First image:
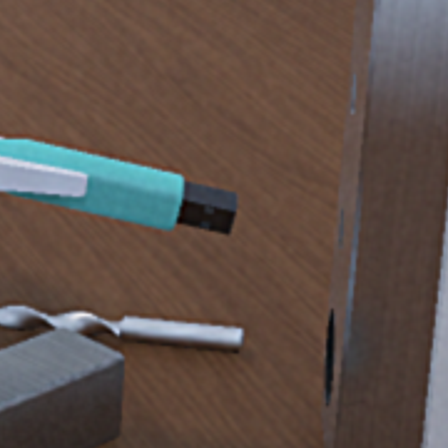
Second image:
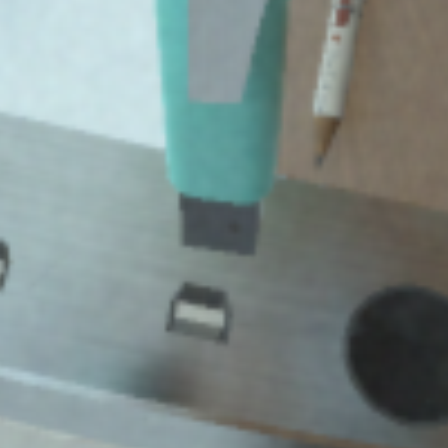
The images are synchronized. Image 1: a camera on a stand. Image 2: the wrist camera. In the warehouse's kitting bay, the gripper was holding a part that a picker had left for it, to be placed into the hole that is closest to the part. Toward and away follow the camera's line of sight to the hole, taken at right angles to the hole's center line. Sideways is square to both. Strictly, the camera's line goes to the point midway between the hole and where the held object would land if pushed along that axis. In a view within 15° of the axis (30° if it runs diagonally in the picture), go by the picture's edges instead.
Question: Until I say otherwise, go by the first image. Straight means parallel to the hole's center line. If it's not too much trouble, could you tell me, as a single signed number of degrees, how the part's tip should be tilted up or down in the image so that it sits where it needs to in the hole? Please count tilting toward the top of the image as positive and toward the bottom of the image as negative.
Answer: +10°
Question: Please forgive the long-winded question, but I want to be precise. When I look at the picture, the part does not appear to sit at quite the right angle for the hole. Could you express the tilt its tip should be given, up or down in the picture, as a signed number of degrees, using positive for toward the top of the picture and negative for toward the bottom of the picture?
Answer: +10°
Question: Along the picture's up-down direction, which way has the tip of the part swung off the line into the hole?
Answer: Downward
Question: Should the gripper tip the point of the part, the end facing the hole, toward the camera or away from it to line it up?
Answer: Toward the camera
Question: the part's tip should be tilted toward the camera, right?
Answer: yes
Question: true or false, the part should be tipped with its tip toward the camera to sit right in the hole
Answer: true
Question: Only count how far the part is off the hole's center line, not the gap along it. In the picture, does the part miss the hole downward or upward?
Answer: It misses upward in the picture.
